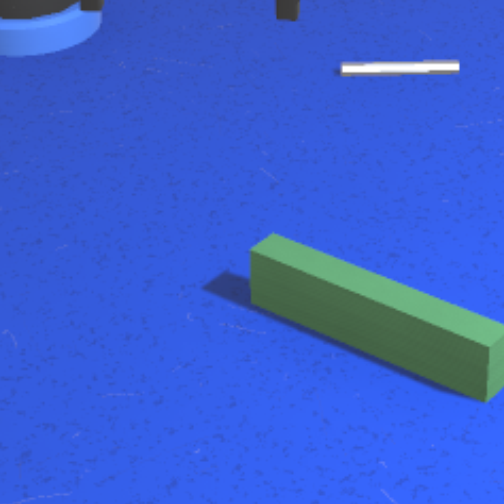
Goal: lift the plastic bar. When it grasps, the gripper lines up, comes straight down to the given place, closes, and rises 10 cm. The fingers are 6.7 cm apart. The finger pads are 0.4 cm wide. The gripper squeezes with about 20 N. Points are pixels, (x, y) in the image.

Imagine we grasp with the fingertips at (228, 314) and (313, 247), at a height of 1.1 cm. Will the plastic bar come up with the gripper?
Yes.
